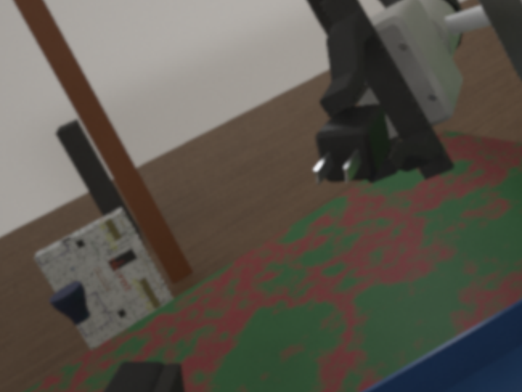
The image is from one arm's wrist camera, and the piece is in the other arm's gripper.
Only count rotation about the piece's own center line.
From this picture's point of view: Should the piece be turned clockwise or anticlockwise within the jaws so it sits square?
Anticlockwise
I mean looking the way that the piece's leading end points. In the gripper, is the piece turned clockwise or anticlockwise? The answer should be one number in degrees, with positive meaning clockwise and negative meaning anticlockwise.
-19
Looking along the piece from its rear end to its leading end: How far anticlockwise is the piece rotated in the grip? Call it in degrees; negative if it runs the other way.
+19
